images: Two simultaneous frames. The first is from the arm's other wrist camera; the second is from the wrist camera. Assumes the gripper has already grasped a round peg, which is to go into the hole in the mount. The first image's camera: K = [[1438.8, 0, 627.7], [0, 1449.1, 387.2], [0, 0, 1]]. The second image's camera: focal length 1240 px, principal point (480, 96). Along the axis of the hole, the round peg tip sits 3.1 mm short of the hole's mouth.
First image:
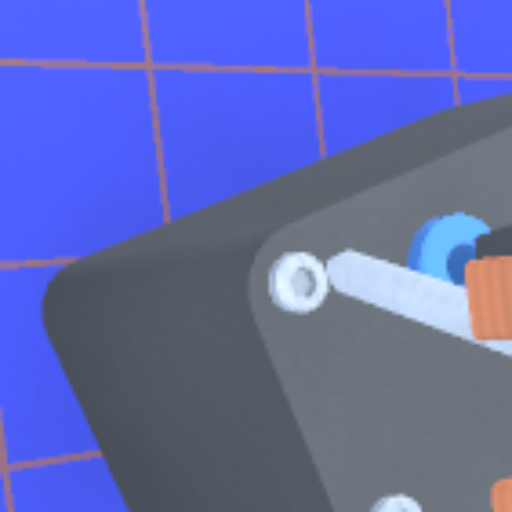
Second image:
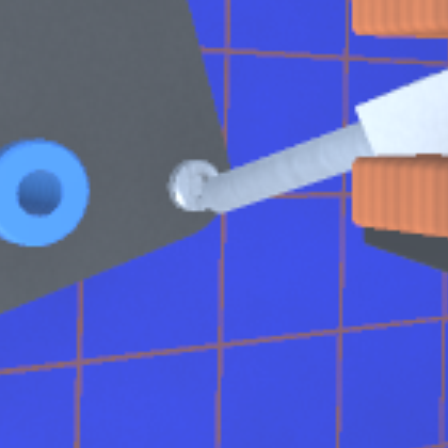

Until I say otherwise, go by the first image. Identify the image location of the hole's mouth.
(465, 266)
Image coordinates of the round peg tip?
(335, 267)
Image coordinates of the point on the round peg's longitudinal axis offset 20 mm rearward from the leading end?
(455, 309)
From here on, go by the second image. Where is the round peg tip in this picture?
(207, 198)
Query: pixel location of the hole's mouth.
(40, 193)
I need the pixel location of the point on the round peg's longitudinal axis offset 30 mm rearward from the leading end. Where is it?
(372, 140)
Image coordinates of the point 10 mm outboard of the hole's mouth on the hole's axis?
(82, 199)
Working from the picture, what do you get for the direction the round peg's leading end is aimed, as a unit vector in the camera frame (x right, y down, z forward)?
[-0.67, 0.24, 0.70]
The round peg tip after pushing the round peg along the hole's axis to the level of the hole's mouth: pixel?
(193, 196)
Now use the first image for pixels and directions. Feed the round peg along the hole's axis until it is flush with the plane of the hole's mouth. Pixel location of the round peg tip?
(318, 269)
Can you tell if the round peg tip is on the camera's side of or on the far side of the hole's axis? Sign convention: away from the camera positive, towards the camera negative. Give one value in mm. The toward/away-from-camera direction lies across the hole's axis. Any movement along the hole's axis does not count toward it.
-18
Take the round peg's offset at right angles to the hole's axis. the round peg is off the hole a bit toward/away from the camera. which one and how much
toward, 18 mm
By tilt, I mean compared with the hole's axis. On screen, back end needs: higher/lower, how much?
Higher, 14°
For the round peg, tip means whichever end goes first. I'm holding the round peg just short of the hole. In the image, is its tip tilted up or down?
Up
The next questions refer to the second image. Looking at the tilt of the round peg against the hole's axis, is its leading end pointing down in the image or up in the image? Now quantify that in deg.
Down, 14°
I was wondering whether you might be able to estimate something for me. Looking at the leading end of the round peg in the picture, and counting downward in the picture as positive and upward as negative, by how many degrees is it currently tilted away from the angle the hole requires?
+14°
